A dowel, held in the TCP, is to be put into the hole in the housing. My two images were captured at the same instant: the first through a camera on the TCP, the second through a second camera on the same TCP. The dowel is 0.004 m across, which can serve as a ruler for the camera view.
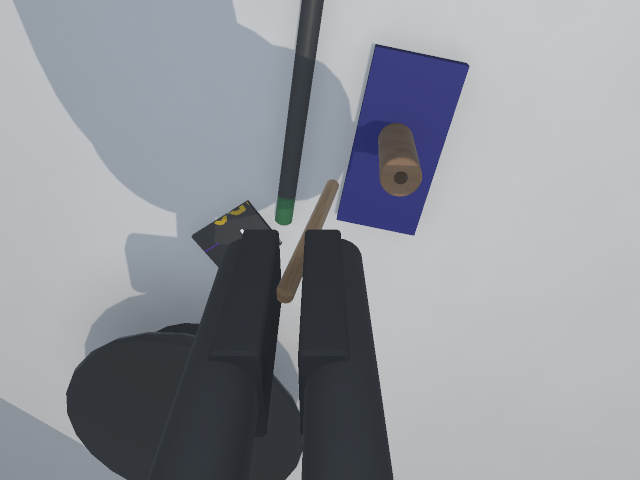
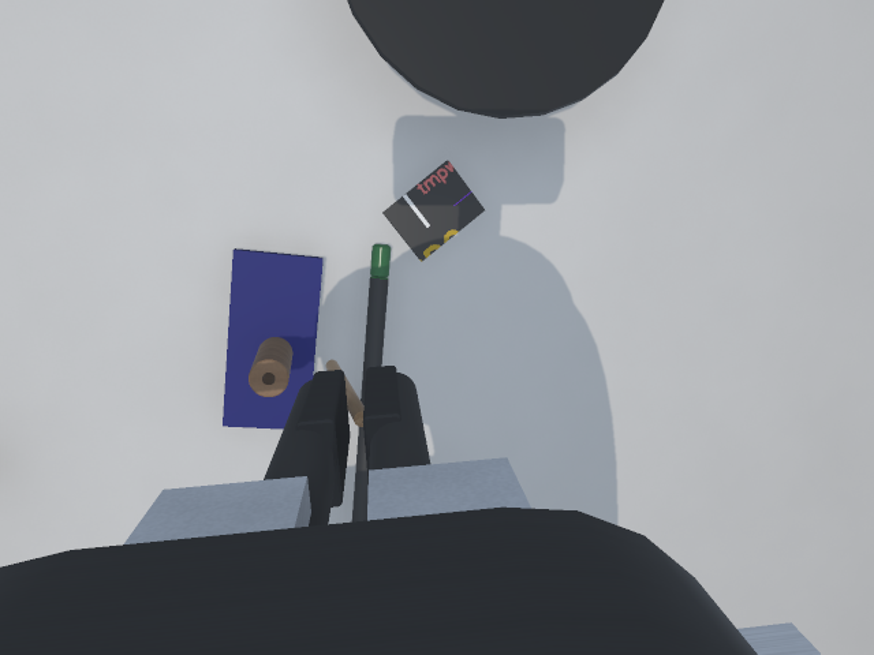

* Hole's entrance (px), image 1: (400, 177)
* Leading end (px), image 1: (332, 185)
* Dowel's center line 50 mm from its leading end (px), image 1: (292, 277)
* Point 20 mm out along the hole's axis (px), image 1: (404, 206)
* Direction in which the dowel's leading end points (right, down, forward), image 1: [0.20, -0.49, 0.85]
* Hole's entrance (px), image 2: (268, 378)
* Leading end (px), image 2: (331, 365)
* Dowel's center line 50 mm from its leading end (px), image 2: (357, 411)
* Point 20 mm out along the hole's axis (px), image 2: (263, 396)
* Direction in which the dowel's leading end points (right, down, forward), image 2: [-0.28, -0.17, 0.94]
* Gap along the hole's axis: 1.7 mm
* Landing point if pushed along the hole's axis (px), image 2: (331, 364)
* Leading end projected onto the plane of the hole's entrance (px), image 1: (332, 183)

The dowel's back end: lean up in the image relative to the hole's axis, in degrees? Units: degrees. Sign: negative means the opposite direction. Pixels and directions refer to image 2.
+0.7

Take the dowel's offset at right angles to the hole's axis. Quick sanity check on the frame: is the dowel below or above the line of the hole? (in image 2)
Above

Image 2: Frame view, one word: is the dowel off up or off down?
up

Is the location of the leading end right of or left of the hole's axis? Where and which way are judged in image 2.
Right

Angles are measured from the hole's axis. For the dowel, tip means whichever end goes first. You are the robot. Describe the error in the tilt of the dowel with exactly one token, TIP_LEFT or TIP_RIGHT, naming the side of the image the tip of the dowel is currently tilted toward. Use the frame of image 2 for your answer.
TIP_LEFT

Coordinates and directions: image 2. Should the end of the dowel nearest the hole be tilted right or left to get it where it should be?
right
